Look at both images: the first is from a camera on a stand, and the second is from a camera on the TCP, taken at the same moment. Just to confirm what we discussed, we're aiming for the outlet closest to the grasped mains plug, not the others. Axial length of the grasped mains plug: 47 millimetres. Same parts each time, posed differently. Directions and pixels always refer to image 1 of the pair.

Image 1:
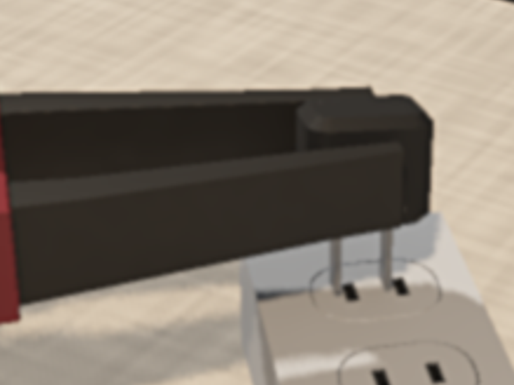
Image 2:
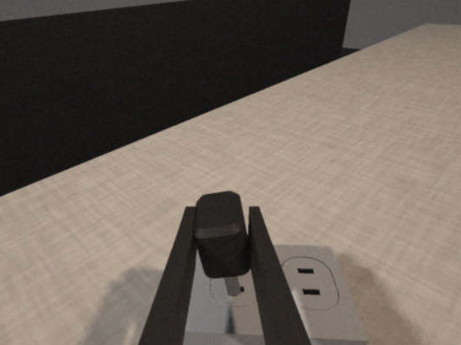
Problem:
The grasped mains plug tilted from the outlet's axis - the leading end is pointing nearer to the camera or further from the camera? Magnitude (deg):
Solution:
nearer, 10 degrees

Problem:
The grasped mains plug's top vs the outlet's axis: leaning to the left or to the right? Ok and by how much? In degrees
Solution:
right, 1 degree

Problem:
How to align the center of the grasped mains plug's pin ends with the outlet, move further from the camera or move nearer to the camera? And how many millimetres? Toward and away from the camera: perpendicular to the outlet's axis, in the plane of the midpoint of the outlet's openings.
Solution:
0.0 mm

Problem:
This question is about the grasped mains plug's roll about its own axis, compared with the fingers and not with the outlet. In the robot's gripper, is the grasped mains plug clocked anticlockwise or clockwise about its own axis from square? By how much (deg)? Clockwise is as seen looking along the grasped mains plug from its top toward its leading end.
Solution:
0 degrees

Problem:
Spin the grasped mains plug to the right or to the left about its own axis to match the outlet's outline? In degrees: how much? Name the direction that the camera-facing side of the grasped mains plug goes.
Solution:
left, 1 degree

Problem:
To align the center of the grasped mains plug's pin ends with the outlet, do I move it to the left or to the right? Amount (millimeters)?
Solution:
right, 3.9 mm
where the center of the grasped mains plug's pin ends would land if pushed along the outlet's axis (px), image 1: (360, 289)
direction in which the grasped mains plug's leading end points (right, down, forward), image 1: [-0.06, 0.95, 0.31]

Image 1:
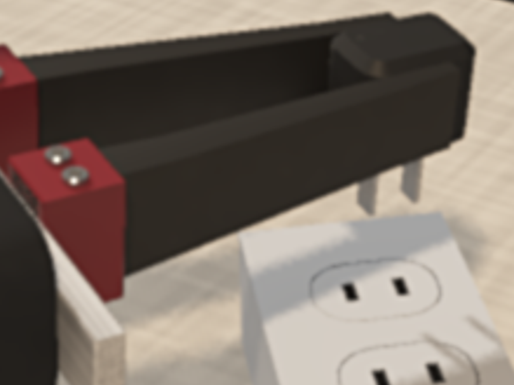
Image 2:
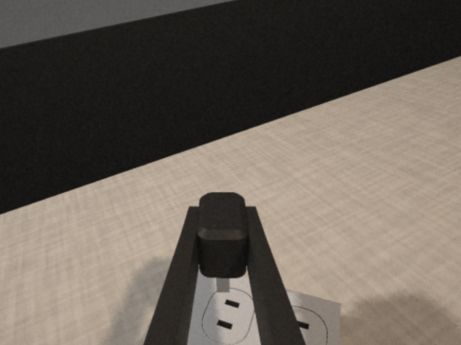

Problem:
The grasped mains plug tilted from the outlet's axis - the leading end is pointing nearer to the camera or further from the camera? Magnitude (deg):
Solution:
further, 3 degrees

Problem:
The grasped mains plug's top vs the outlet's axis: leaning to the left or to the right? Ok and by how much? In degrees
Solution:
right, 4 degrees

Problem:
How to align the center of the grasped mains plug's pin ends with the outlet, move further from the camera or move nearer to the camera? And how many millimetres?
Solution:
nearer, 2.6 mm

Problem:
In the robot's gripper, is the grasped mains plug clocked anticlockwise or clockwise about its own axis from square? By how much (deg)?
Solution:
0 degrees

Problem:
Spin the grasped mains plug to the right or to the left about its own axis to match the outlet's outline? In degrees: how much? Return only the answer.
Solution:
left, 20 degrees

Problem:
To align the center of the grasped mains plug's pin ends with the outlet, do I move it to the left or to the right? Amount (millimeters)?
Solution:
left, 2.5 mm
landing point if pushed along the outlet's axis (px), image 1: (385, 283)
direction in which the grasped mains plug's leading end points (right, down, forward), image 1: [-0.13, 0.85, 0.51]

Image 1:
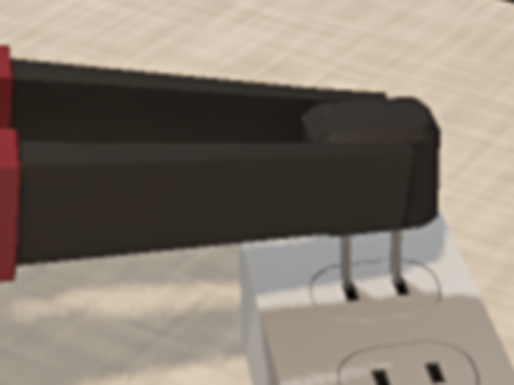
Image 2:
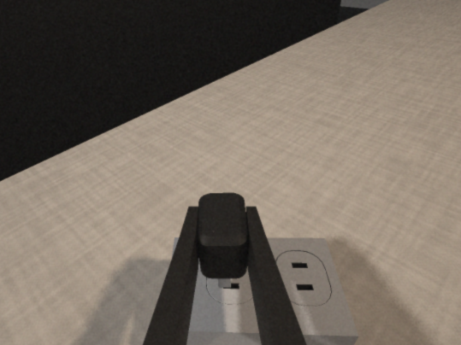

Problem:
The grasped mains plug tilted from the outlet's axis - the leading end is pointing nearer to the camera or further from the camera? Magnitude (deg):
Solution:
nearer, 1 degree

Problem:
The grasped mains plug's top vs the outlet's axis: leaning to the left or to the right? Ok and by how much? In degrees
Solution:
0 degrees

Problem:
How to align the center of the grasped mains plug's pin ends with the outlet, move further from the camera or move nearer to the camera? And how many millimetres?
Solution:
nearer, 3.2 mm

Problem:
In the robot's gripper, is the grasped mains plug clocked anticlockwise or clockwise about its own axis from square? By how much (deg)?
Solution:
0 degrees

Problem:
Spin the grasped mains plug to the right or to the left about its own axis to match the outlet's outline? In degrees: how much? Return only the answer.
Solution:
0 degrees

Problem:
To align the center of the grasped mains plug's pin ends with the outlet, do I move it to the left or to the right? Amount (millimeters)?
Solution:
right, 1.3 mm
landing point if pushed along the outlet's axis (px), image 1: (370, 282)
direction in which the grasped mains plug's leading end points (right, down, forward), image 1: [-0.05, 0.89, 0.46]

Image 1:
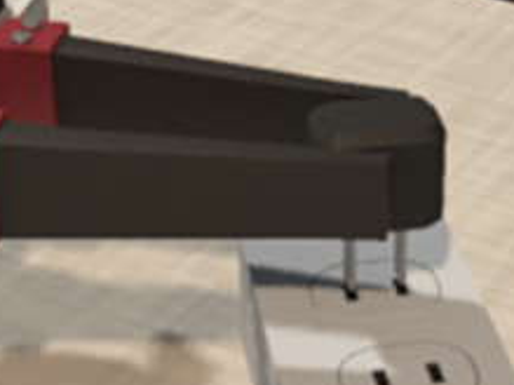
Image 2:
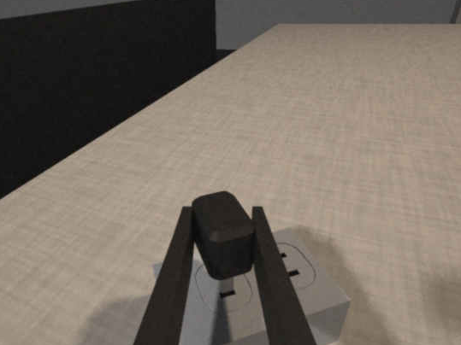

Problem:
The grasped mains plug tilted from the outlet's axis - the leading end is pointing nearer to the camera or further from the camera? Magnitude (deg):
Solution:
0 degrees

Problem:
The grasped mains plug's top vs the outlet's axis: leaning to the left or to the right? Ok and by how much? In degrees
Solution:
0 degrees

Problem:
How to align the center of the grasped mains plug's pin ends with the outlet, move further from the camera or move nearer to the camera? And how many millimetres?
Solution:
nearer, 0.2 mm

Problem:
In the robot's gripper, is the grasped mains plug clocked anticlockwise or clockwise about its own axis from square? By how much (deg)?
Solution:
anticlockwise, 21 degrees

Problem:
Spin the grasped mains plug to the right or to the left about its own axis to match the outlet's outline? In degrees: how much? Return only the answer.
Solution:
0 degrees

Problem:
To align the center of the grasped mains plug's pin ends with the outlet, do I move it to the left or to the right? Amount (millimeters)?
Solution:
right, 0.3 mm
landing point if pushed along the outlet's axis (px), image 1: (374, 288)
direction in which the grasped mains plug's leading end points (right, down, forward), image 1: [-0.06, 0.88, 0.48]

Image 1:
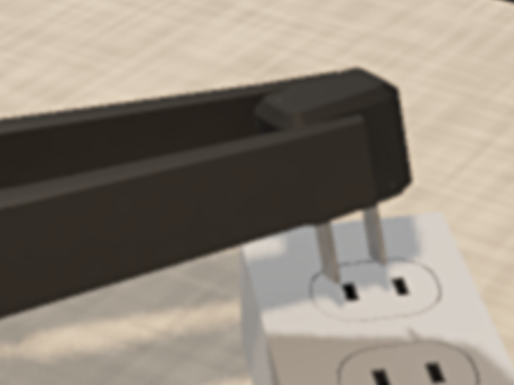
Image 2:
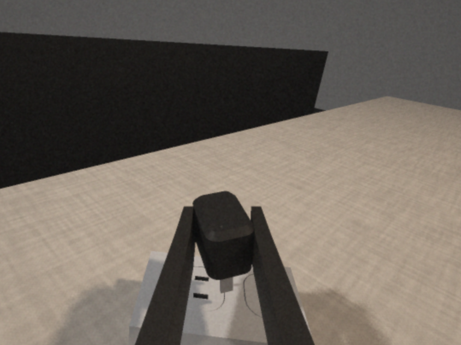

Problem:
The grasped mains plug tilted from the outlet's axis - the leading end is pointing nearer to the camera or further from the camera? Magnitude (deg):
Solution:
nearer, 6 degrees

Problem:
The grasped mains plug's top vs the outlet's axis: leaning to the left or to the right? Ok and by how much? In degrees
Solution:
left, 9 degrees

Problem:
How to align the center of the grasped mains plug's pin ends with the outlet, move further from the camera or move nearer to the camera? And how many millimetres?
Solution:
further, 11.2 mm

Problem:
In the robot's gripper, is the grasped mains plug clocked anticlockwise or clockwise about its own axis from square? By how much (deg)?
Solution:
anticlockwise, 18 degrees

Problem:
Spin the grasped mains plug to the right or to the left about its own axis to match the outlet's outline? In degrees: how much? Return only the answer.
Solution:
left, 18 degrees

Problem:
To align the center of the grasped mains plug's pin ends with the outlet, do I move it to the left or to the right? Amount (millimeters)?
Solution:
right, 4.9 mm
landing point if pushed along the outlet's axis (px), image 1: (355, 315)
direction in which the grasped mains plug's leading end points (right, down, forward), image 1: [0.11, 0.92, 0.39]

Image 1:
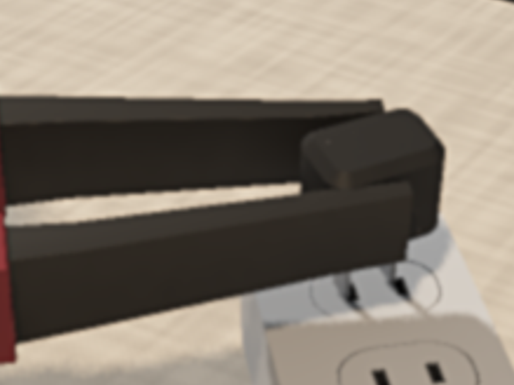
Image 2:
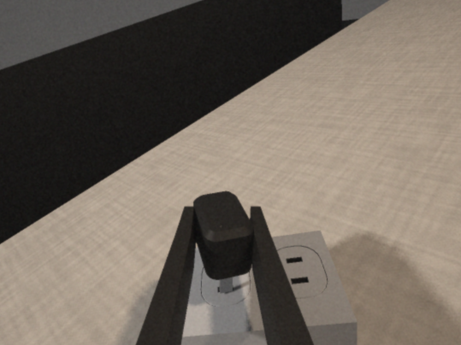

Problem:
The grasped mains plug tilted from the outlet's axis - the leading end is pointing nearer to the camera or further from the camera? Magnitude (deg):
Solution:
further, 11 degrees

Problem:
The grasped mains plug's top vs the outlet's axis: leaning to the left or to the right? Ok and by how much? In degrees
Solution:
right, 3 degrees

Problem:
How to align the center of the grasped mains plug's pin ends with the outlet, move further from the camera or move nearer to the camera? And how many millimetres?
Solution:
nearer, 0.5 mm

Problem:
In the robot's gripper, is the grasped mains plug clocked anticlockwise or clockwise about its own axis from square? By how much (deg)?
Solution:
anticlockwise, 16 degrees

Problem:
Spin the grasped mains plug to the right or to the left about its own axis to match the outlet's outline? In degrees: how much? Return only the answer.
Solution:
left, 16 degrees

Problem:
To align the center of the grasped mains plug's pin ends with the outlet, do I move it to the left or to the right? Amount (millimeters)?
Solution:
right, 2.9 mm
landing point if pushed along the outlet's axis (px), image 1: (363, 288)
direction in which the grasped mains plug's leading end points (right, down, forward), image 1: [-0.12, 0.77, 0.63]
